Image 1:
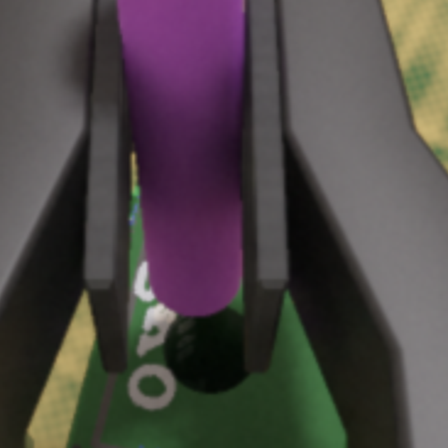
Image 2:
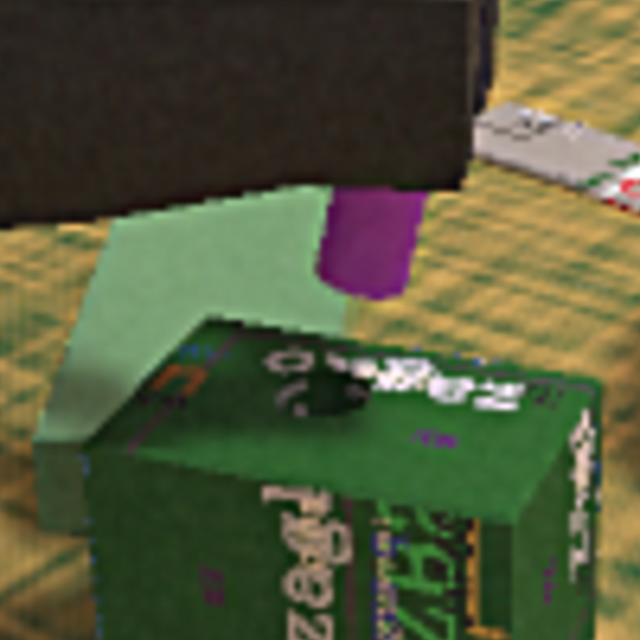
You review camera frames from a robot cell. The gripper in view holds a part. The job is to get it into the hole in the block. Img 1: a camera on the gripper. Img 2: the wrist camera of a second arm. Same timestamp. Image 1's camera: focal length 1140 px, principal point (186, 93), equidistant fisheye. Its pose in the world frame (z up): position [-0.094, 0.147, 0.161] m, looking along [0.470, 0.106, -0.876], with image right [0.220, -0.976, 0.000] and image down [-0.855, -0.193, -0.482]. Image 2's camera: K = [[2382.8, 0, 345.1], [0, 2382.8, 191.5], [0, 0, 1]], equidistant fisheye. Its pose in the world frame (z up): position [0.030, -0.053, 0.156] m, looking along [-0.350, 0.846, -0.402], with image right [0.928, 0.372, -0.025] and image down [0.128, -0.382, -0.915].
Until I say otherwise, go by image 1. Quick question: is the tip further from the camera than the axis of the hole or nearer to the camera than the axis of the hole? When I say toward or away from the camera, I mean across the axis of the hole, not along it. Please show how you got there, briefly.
Image 1: tip at (195, 276), hole at (210, 348)
Image 2: tip at (360, 277), hole at (321, 392)
Let g be the gap along the axis, d the offset away from image 1's camera, and s the offset to the right in image 1
s ≈ -2.1 mm
In image 1 it looks 7.5 mm out along the axis: 0.28 g + 0.96 d + 0.03 s = 7.5
In image 2 it looks 11.9 mm out along the axis: 0.88 g - 0.11 d - 0.46 s = 11.9
Solving: g = 12.9 mm, d = 4.1 mm
So: further
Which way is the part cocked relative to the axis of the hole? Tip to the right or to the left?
right
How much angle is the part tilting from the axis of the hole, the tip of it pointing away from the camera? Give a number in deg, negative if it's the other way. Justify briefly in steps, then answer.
If it were straight, the part would be seen about 20° from end-on
It's seen about 32° from end-on
Its top leans 32 - 20 = 12° further from the camera, so its tip points nearer to the camera
So: -12
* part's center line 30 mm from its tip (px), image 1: (185, 86)
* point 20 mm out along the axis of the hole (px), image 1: (214, 292)
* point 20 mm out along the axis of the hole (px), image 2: (315, 221)
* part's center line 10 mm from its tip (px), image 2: (379, 191)
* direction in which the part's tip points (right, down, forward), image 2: [-0.20, 0.90, 0.39]
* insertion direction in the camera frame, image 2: [0.03, 0.92, 0.40]
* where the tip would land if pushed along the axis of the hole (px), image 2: (363, 386)
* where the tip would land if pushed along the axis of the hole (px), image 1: (194, 313)
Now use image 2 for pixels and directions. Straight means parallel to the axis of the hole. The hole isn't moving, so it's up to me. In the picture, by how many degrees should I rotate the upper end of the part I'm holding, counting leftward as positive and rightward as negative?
13°
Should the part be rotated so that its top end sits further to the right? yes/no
no
